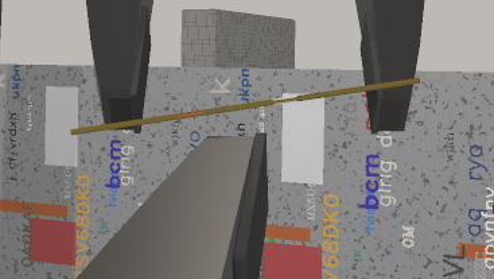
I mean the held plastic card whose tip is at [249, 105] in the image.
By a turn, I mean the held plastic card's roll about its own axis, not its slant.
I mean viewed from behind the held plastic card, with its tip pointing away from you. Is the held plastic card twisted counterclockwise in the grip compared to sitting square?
No
